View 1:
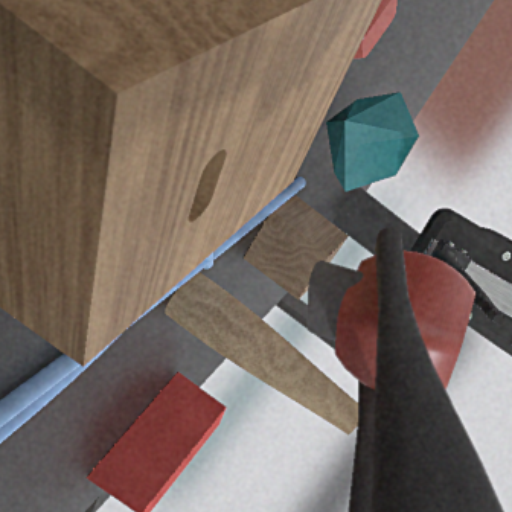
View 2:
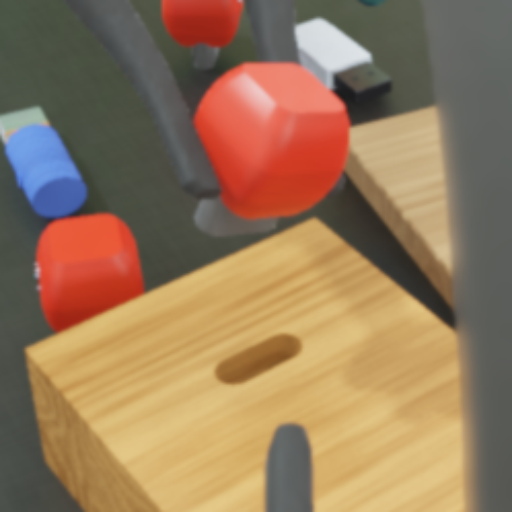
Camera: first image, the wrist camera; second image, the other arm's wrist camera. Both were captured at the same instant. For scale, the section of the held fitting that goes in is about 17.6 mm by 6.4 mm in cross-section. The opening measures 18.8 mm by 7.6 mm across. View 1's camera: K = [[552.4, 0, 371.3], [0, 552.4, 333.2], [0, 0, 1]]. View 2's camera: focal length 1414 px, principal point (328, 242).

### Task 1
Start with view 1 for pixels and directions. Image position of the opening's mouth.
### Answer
(206, 187)

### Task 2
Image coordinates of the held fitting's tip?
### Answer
(313, 297)

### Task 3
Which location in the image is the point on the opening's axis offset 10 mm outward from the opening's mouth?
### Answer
(248, 219)

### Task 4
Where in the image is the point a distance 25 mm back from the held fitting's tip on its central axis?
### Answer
(439, 334)

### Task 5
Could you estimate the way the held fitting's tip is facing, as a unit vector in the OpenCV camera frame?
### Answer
[-0.95, -0.29, 0.11]

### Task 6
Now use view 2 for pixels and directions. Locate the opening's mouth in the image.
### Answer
(259, 358)

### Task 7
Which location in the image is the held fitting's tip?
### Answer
(234, 223)

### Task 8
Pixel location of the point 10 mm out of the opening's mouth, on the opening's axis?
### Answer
(257, 319)

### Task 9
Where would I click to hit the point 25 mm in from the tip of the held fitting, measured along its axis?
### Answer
(284, 107)

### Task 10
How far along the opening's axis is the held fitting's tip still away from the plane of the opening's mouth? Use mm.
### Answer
29.2 mm

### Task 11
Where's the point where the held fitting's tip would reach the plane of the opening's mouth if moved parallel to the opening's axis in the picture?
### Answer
(240, 343)

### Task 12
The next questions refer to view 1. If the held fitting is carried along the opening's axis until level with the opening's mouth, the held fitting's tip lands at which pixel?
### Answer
(188, 202)

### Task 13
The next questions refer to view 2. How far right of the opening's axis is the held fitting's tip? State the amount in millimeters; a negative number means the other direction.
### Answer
-3.3

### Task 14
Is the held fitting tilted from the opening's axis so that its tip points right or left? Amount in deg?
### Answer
left, 22.7°

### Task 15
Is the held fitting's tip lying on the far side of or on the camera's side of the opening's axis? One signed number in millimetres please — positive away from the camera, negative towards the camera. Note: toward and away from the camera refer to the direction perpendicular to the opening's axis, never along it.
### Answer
4.5

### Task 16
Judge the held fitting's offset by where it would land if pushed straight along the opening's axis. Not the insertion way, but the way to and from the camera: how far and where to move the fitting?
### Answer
4.5 mm closer to the camera

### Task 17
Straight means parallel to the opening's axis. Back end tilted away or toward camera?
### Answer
away

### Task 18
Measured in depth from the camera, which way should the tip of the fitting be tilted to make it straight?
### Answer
Away from the camera

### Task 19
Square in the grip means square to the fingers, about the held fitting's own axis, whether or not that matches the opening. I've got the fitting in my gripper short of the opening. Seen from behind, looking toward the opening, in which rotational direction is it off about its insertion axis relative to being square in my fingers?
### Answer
Counter-clockwise

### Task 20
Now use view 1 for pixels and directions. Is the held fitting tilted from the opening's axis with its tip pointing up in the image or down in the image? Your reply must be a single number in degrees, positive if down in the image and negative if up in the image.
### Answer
20.5
